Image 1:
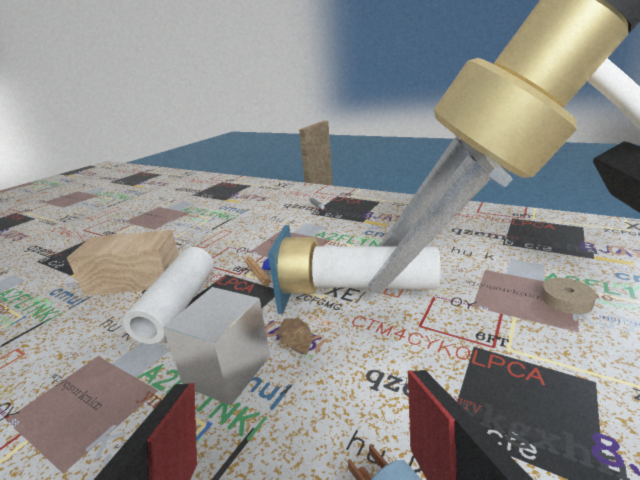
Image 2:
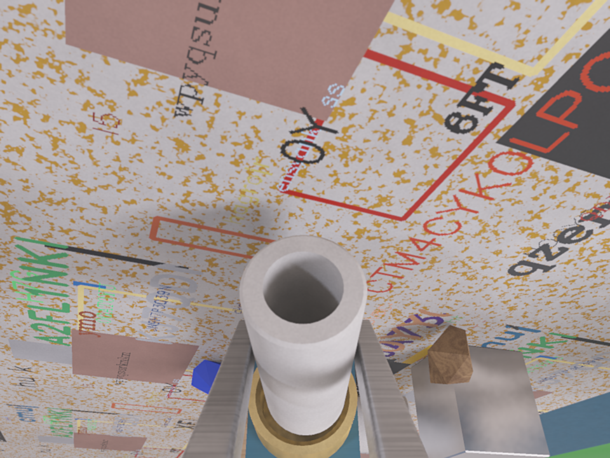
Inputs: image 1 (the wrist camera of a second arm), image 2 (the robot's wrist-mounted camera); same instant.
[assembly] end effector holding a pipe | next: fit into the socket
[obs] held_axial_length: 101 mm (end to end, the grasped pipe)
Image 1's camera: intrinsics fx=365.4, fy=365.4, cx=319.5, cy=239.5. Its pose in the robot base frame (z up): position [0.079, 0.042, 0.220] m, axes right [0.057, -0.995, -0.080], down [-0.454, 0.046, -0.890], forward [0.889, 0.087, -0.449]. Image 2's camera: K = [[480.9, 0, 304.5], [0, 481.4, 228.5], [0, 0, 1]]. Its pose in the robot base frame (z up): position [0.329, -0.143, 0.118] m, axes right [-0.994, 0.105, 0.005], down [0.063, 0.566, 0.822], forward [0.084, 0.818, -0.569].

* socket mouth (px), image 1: (314, 265)
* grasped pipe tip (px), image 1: (316, 266)
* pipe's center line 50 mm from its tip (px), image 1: (374, 267)
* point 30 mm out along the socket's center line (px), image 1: (348, 266)
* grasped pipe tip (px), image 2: (305, 393)
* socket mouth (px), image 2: (302, 394)
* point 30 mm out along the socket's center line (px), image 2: (302, 373)
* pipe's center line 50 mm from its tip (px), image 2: (304, 353)
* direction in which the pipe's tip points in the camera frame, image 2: [0.01, 0.57, 0.82]
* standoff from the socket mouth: 0.2 cm
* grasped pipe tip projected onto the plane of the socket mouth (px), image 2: (305, 394)
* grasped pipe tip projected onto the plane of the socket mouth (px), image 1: (314, 266)

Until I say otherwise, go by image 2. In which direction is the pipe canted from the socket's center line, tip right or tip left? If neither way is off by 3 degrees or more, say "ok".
ok

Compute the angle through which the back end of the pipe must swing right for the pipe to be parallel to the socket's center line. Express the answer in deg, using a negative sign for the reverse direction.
+0.4

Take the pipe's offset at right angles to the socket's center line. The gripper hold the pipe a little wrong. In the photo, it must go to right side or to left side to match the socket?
Left side

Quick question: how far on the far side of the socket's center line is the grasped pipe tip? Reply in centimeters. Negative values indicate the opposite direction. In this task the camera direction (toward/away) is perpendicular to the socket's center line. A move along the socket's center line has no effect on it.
0.0

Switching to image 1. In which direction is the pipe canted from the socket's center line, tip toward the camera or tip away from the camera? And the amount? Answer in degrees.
toward, 0.3 degrees
